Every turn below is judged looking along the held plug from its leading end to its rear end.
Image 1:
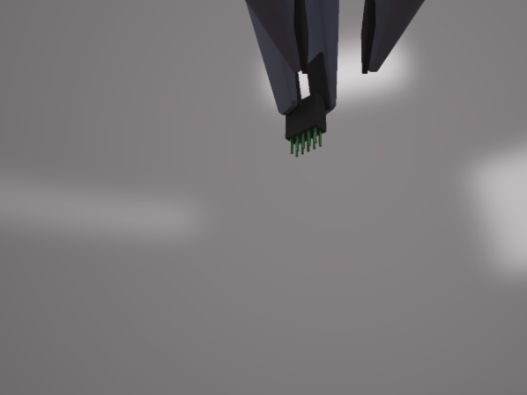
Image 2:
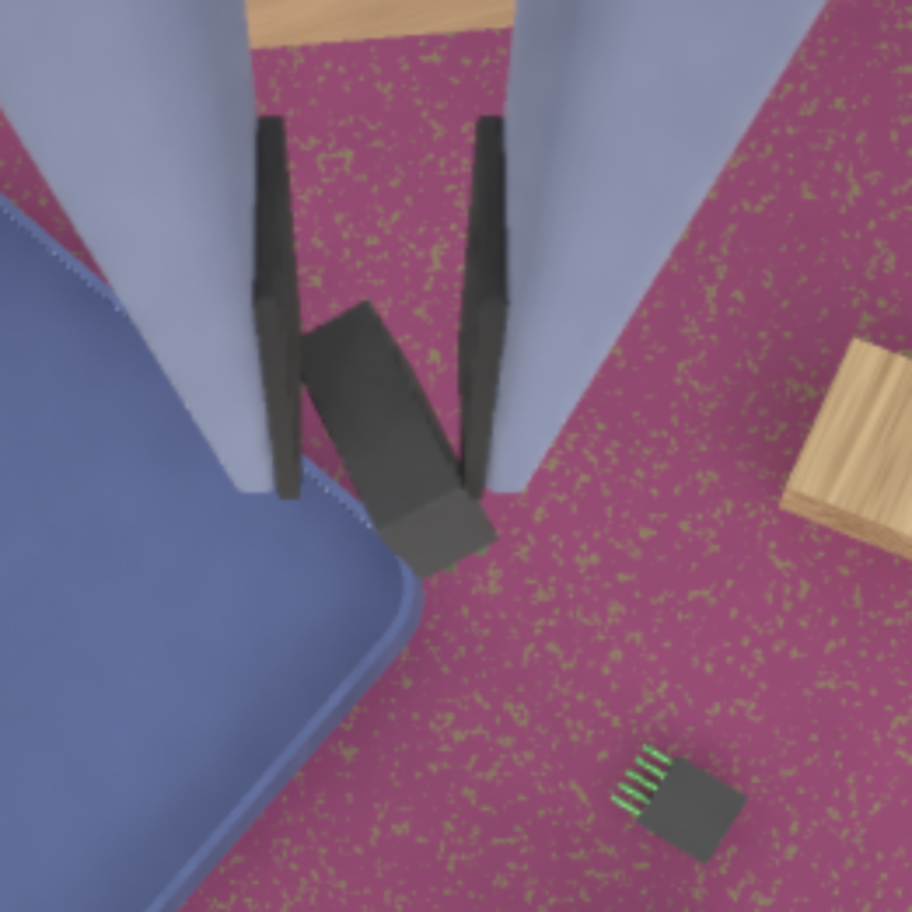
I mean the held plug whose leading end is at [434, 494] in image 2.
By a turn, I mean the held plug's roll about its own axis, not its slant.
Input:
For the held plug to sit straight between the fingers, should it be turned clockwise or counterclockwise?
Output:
counterclockwise
